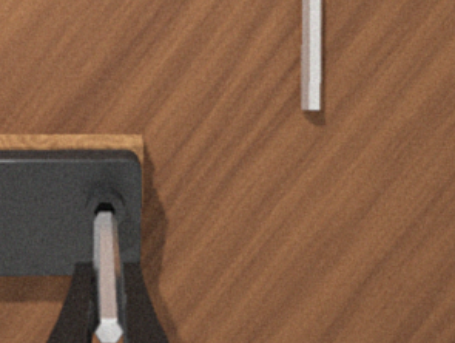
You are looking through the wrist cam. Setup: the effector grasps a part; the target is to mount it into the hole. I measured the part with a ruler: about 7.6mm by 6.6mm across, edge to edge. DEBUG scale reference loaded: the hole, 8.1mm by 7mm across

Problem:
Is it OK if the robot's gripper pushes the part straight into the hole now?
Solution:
Yes. It's lined up and straight, so slide it straight in.
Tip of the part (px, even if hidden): (105, 220)
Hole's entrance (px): (105, 212)
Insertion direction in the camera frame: [-0.02, -0.27, 0.96]
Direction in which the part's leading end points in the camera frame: [-0.02, -0.27, 0.96]
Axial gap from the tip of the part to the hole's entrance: 7.4 mm
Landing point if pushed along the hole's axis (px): (104, 211)
